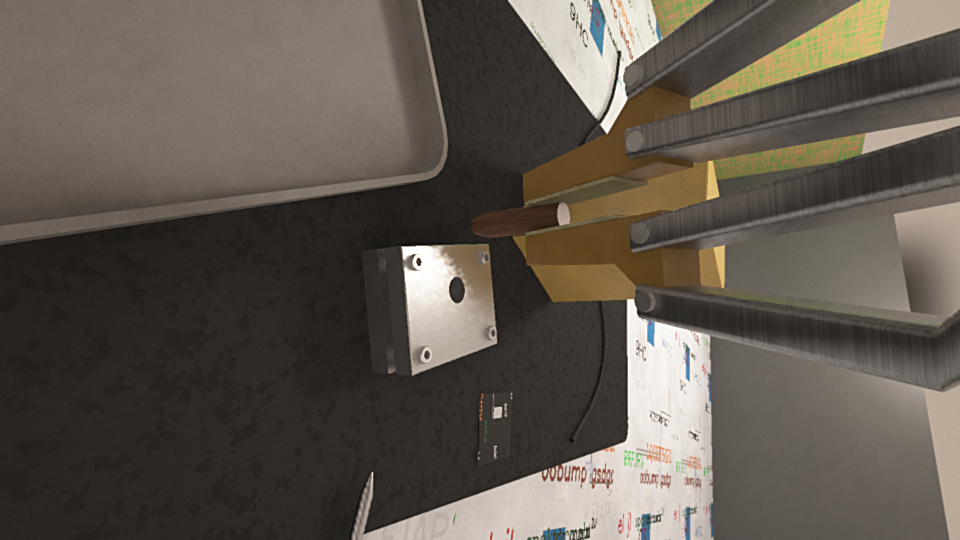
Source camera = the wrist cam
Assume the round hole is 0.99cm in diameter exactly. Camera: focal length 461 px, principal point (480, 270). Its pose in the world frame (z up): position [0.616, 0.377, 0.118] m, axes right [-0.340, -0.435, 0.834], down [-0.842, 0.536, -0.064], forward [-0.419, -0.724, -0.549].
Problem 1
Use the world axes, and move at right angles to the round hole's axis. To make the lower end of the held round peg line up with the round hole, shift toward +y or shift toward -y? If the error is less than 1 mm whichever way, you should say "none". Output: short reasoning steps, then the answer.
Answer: Move toward the bottom of the picture ≈ 21.7 mm, along [-0.88, 0.47, 0.00]
Move away from the viewer ≈ 3.9 mm, along [-0.47, -0.88, 0.00]
y: 21.7 × 0.47 + 3.9 × -0.88 = 6.8 mm
So: +y
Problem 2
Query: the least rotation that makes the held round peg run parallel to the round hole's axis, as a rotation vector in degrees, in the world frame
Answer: [3, 0, 0]
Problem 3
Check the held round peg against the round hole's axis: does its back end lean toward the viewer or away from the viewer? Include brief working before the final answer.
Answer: If it were straight, the held round peg would be seen about 57° from end-on
It's seen about 54° from end-on
Its back end leans 57 - 54 = 3° toward the viewer, so its tip points away from the viewer
So: Toward
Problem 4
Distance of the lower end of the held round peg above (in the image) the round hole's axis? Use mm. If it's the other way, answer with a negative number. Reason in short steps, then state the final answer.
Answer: Tip at (476, 226), round hole at (457, 290)
Gap along the axis ≈ 13.5 mm
Pushed straight in, it lands at (444, 230)
Its miss has a component of 60.1 px toward the top of the picture
Scale that way ≈ 2.76 px/mm
Offset = 60.1 / 2.76 = 21.8 mm
So: 21.8
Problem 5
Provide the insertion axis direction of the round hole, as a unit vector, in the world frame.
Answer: [0.00, 0.00, -1.00]
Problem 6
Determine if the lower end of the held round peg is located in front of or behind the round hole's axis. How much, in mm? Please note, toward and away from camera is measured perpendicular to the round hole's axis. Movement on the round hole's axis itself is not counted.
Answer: In front, 3.9 mm
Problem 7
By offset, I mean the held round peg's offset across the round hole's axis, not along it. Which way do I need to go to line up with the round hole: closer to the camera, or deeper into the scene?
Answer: Deeper into the scene.
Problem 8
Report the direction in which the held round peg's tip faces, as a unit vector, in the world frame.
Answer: [0.00, -0.05, -1.00]
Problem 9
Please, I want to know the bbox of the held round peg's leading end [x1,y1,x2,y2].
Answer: [471, 218, 480, 234]
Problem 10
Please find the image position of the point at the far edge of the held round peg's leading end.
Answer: (480, 226)
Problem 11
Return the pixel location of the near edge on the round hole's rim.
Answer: (449, 291)
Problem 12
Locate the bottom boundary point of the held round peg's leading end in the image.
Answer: (476, 234)
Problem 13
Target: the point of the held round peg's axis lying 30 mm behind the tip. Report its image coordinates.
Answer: (555, 217)
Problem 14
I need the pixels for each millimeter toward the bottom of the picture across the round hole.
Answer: 2.7
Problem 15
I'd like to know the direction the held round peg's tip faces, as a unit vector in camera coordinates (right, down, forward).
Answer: [-0.81, 0.04, 0.58]
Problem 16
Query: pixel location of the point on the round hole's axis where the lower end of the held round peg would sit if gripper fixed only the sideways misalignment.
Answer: (488, 288)
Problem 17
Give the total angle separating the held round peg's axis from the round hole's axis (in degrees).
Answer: 3°
